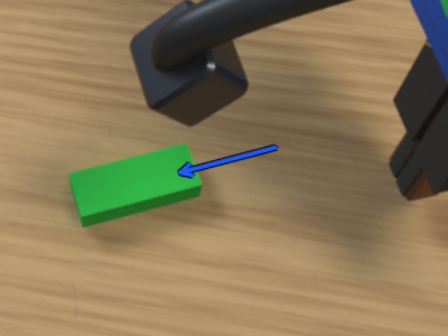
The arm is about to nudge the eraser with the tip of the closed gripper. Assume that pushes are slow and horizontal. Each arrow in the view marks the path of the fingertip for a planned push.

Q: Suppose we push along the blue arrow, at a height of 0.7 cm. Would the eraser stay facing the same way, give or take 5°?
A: Yes
